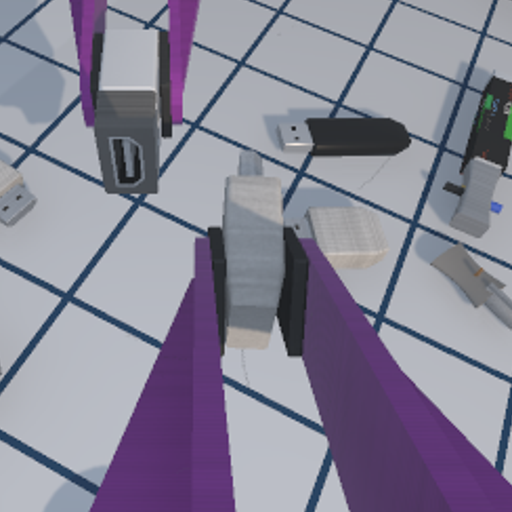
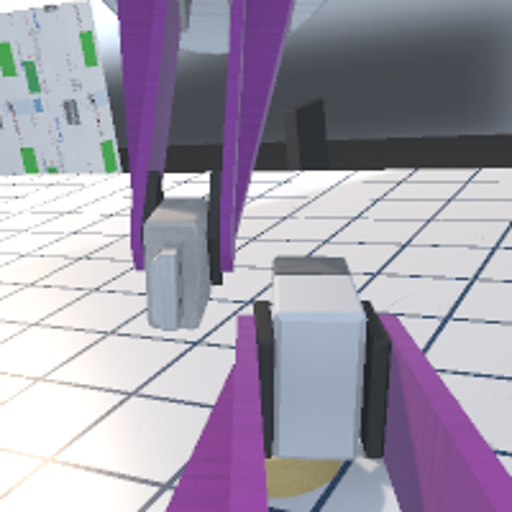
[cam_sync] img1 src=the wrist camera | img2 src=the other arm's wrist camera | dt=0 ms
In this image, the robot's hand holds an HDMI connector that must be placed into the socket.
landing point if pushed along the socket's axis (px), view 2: (159, 302)
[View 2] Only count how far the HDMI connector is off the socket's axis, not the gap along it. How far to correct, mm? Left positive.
-24.9 mm
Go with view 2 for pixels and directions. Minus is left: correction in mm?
24.9 mm
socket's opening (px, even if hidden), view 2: (307, 318)
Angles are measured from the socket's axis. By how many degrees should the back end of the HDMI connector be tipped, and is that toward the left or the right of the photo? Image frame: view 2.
2°, toward the left.
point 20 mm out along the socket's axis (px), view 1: (122, 244)
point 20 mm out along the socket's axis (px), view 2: (302, 284)
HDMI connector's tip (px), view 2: (163, 294)
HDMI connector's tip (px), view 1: (248, 174)
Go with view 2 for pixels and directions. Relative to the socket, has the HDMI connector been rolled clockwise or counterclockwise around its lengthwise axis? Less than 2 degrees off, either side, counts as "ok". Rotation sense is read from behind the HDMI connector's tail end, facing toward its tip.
ok
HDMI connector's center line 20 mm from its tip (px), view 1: (249, 257)
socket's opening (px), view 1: (128, 162)
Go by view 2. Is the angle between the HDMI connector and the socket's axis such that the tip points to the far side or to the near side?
far side
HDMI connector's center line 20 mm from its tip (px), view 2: (180, 260)
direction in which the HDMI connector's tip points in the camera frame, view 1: [0.05, -0.83, 0.56]
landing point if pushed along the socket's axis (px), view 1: (247, 155)
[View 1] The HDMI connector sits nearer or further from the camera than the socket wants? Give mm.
Nearer, 2.6 mm.
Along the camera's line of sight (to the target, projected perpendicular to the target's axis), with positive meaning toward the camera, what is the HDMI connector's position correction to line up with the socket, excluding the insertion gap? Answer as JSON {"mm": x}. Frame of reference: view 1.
{"mm": -2.6}
